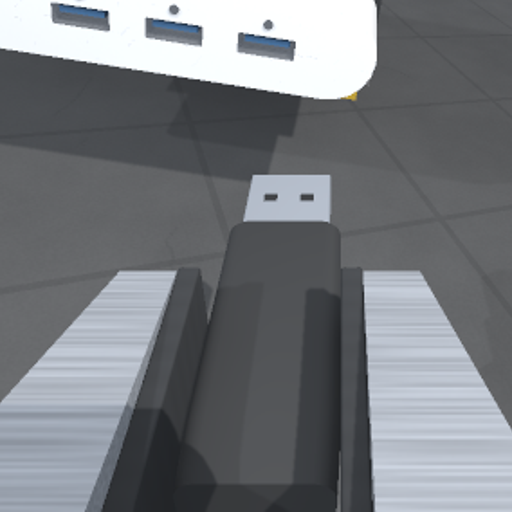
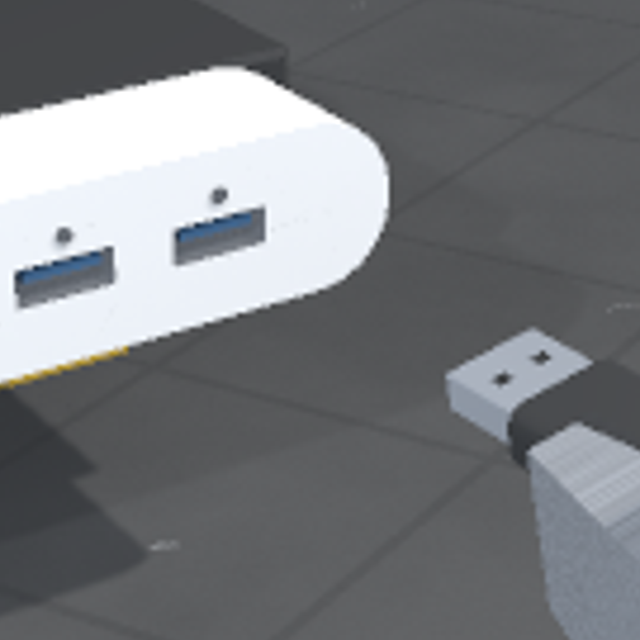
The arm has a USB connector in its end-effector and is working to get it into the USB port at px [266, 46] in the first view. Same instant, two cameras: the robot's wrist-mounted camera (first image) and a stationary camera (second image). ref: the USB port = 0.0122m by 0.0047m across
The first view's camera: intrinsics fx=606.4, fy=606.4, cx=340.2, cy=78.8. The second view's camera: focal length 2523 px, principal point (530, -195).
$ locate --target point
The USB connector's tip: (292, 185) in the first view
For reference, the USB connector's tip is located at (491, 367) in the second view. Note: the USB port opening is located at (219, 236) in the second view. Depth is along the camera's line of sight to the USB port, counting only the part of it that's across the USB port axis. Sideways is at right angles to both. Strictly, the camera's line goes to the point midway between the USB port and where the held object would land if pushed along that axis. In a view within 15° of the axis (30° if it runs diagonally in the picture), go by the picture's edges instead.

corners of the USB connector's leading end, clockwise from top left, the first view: (252, 173), (330, 173), (330, 196), (254, 196)
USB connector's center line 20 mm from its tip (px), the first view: (281, 283)
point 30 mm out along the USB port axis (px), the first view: (237, 119)
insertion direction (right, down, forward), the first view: [0.05, -0.45, 0.89]
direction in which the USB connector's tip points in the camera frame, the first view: [0.00, -0.47, 0.88]
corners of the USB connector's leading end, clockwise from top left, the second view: (444, 373), (532, 326), (537, 362), (450, 409)
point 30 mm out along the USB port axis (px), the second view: (354, 326)
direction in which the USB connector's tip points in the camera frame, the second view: [-0.62, -0.19, 0.76]
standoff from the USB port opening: 4.01 cm
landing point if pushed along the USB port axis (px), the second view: (301, 246)
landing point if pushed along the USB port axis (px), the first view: (314, 71)

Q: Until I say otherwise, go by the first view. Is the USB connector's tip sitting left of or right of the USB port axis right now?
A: right

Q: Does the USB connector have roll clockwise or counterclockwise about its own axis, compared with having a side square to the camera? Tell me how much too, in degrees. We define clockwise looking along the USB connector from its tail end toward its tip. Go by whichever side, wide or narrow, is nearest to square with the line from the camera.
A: 7° counterclockwise

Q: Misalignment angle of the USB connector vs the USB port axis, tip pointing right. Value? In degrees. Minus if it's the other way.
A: -3

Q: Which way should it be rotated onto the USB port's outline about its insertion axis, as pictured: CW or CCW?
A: CW

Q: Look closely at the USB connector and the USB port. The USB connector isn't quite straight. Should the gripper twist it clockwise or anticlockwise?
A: clockwise

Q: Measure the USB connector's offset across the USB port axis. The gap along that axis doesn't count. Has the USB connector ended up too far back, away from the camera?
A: Yes

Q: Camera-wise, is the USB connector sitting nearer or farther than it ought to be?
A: farther

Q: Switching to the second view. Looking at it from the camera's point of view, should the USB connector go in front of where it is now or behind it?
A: front

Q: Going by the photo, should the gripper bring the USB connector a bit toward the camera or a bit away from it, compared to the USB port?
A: A bit toward the camera, 10.9 mm.
